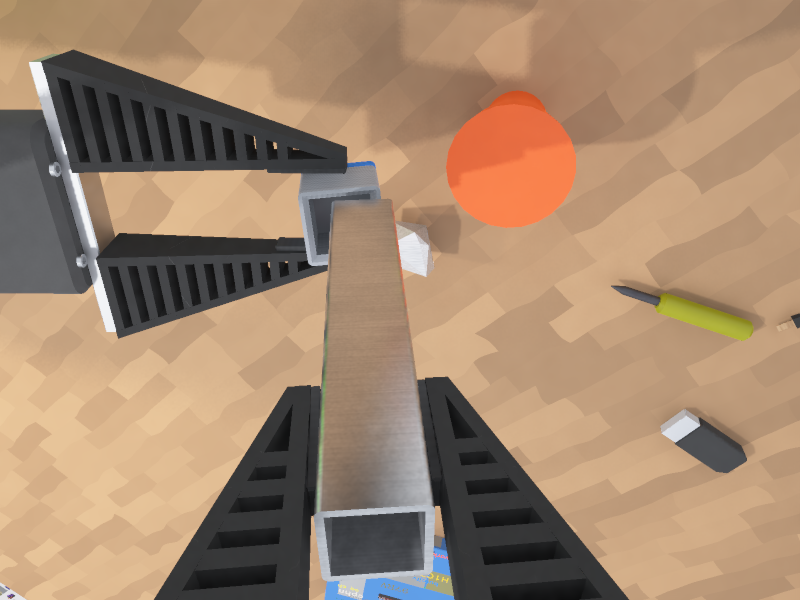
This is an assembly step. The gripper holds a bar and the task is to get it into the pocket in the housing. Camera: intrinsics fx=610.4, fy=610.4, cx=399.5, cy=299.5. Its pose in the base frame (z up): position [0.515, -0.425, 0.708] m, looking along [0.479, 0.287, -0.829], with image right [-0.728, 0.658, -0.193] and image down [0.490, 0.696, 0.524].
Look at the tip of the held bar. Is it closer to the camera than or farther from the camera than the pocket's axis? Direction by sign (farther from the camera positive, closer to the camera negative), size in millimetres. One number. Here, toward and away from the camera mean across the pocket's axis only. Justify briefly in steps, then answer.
Tip at [363, 227], pocket at [343, 227]
Gap along the axis ≈ 2.2 mm
Pushed straight in, it lands at [362, 224]
Its miss has a component of 1.4 px closer to the camera
Scale that way ≈ 2.75 px/mm
Offset = 1.4 / 2.75 = 0.5 mm
Answer: -0.5

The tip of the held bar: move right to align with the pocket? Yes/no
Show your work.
Tip at [363, 227], pocket at [343, 227]
Gap along the axis ≈ 2.2 mm
Pushed straight in, it lands at [362, 224]
Its miss has a component of 19.9 px right
Scale that way ≈ 2.99 px/mm
Offset = 19.9 / 2.99 = 6.7 mm
Answer: no

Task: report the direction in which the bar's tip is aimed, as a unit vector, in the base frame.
[0.17, -0.20, -0.97]

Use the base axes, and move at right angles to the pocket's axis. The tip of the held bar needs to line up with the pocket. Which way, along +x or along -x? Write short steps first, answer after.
Move right ≈ -6.6 mm, along [-0.73, 0.62, -0.29]
Move farther from the camera ≈ 0.5 mm, along [0.65, 0.76, 0.02]
x: -6.6 × -0.73 + 0.5 × 0.65 = 5.1 mm
Answer: +x

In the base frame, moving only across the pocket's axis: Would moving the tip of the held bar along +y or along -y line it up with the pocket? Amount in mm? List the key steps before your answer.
Move right ≈ -6.6 mm, along [-0.73, 0.62, -0.29]
Move farther from the camera ≈ 0.5 mm, along [0.65, 0.76, 0.02]
y: -6.6 × 0.62 + 0.5 × 0.76 = -3.7 mm
Answer: -y, 3.7 mm

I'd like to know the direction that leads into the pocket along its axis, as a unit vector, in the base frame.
[0.23, -0.17, -0.96]

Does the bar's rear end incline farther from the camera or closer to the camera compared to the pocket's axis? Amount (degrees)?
farther, 3°

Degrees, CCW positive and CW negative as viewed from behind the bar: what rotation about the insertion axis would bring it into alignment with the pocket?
3°

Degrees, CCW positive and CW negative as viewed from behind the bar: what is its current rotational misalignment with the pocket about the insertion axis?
-3°

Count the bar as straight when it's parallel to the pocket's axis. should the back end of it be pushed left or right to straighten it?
right

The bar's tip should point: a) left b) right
a

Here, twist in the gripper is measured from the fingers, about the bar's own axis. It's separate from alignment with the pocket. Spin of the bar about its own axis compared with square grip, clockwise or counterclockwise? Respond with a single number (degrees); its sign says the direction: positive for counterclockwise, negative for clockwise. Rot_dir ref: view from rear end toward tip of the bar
0

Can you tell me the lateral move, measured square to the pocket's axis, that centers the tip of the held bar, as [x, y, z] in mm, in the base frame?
[5.2, -3.8, 1.9]
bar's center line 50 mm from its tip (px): [366, 314]
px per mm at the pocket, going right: 3.0
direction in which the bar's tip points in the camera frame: [-0.07, -0.56, 0.83]
